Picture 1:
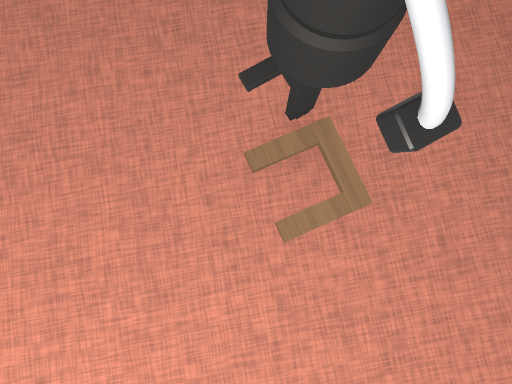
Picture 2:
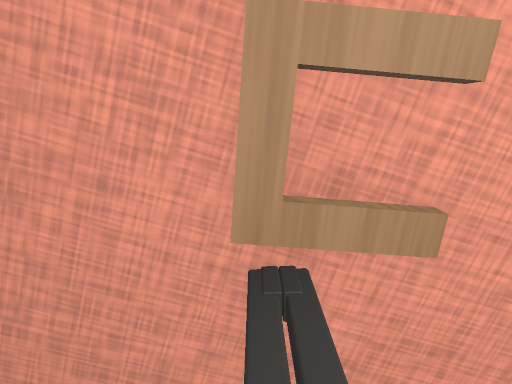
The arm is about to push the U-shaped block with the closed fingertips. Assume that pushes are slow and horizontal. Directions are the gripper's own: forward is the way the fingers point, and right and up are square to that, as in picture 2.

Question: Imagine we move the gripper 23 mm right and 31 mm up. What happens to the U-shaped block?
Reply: It slides, and turns counterclockwise by about 10° (seen from above).

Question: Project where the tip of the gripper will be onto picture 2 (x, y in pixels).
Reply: [328, 217]

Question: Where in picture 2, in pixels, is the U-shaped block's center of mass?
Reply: [329, 139]
